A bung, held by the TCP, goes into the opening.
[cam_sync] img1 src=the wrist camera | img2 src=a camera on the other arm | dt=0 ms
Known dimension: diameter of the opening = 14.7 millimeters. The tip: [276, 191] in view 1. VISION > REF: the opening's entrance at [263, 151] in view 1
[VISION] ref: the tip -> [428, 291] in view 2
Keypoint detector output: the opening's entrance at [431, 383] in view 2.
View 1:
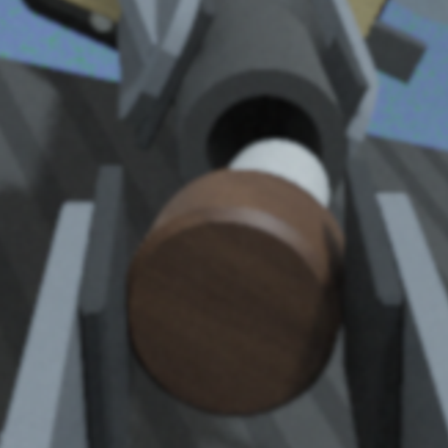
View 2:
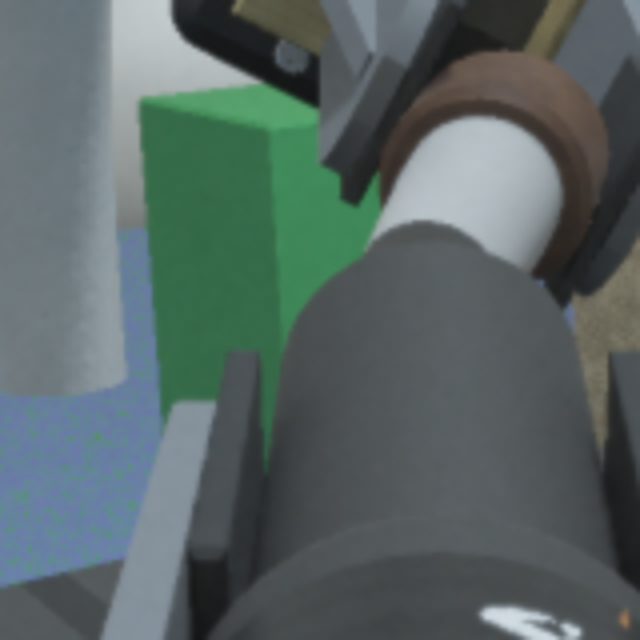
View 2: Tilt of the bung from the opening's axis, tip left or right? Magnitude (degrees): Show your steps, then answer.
Tip at [428, 291]
30 mm back along its center line: [493, 174]
If it were straight, that would be at [425, 165]
The difference has a component of 67.9 px right
At about 10.97 px/mm, that's 67.9 / 10.97 = 6.2 mm
Its tail end leans asin(6.2 / 30) = 12° that way, so its tip points left
Final answer: left, 12 deg
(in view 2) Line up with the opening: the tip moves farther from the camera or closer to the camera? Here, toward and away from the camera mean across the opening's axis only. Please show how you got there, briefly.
View 2: tip at [428, 291], opening at [431, 383]
View 1: tip at [276, 191], opening at [263, 151]
Let g be the gap along the axis, d the offset away from view 2's camera, and s the offset to the right in view 2
s ≈ 0.0 mm
In view 2 it looks 7.1 mm out along the axis: 0.42 g - 0.91 d = 7.1
In view 1 it looks 4.7 mm out along the axis: 0.34 g + 0.72 d - 0.61 s = 4.7
Solving: g = 15.3 mm, d = -0.7 mm
Final answer: farther
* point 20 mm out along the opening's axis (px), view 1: [277, 211]
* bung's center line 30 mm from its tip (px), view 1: [240, 284]
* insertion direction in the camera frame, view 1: [-0.05, -0.28, 0.96]
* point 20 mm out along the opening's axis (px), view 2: [428, 276]
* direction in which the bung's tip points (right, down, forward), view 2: [-0.21, 0.34, -0.92]
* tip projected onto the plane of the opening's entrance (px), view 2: [430, 374]
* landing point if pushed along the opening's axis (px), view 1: [266, 146]
